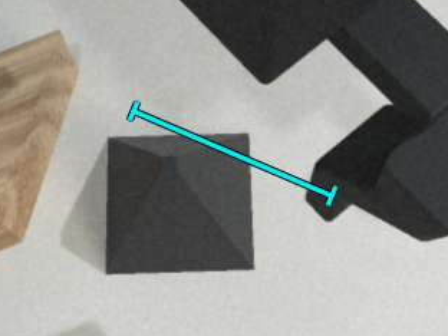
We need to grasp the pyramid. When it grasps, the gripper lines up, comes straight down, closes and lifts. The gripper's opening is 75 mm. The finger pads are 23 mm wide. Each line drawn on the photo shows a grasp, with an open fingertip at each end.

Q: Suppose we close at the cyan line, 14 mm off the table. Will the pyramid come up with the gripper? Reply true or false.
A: false
